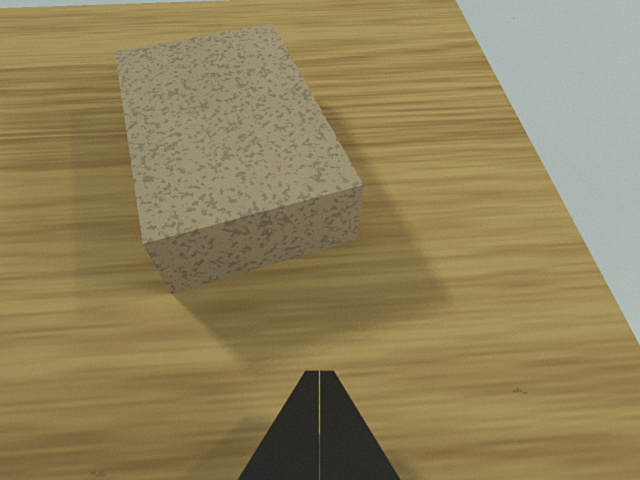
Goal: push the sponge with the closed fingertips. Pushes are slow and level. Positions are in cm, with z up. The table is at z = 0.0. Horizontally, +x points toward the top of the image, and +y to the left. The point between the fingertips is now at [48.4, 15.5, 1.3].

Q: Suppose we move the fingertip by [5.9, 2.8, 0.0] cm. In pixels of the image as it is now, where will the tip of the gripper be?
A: [240, 227]

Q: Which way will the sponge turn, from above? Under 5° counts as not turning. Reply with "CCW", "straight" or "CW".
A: straight

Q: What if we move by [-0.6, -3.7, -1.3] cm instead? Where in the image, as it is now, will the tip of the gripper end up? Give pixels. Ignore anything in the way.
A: [447, 432]

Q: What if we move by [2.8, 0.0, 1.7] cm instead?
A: [319, 277]
